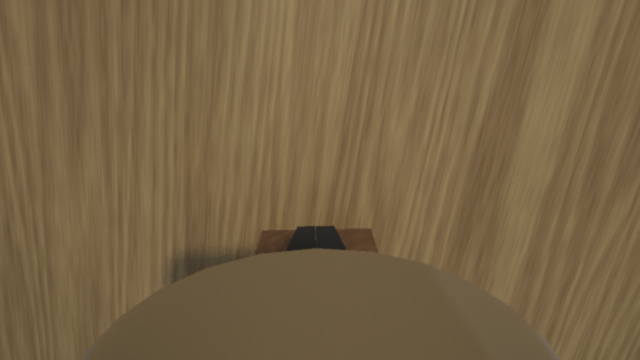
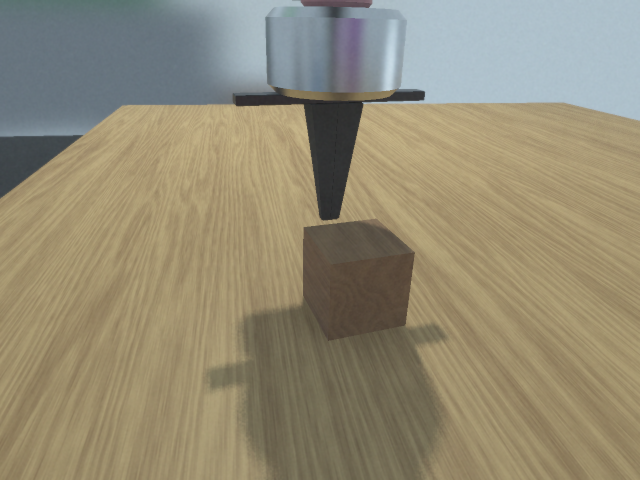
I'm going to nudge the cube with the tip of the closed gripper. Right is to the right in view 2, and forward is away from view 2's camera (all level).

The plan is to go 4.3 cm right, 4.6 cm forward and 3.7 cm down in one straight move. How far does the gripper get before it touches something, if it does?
All the way
